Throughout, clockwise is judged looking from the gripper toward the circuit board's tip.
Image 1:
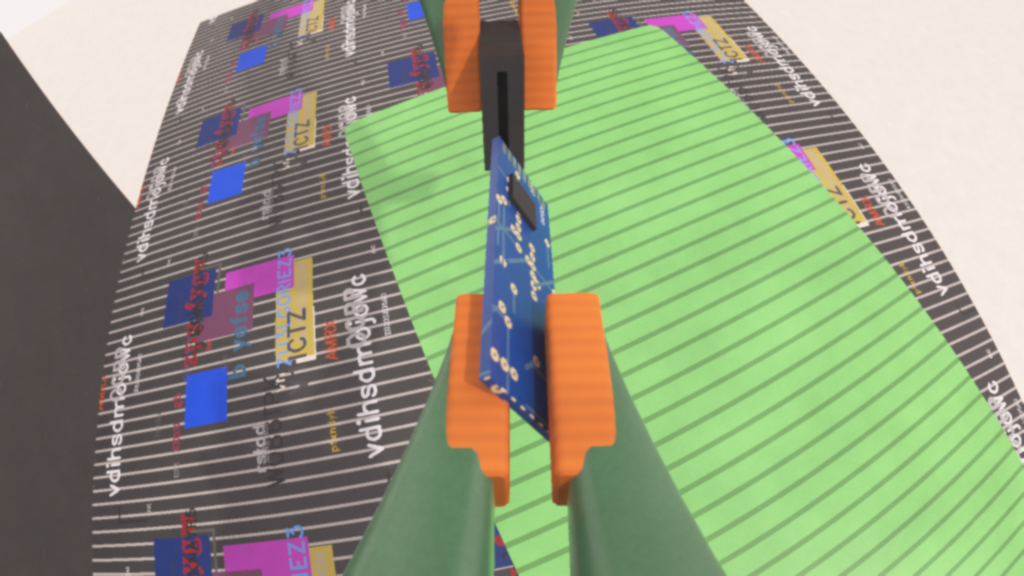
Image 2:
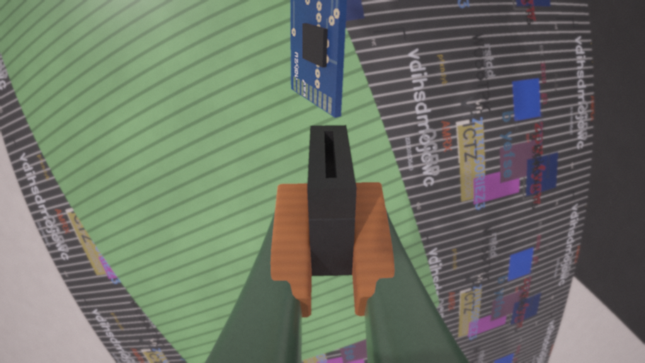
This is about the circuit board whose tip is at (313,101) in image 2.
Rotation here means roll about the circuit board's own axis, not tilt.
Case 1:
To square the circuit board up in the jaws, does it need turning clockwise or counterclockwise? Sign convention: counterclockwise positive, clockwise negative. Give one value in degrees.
-30.2
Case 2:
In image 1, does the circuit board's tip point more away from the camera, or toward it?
away
